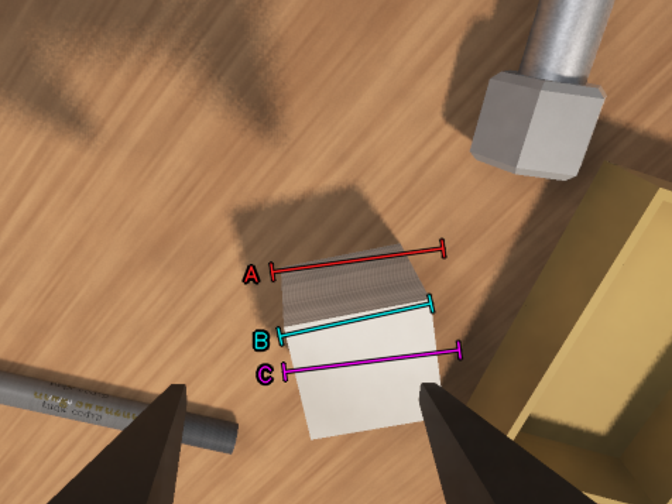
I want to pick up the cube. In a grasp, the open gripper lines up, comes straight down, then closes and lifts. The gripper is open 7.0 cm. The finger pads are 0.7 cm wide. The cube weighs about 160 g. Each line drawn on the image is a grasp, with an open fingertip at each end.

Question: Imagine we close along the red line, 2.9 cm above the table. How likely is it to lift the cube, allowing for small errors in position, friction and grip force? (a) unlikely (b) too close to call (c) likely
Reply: a
